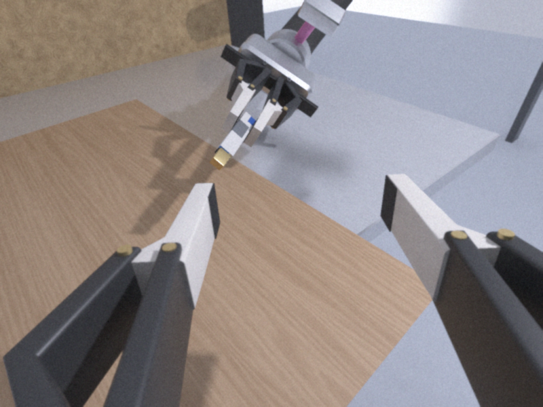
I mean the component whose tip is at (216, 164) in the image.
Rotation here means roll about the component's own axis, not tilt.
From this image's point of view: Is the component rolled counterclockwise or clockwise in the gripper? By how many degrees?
Clockwise, 10°
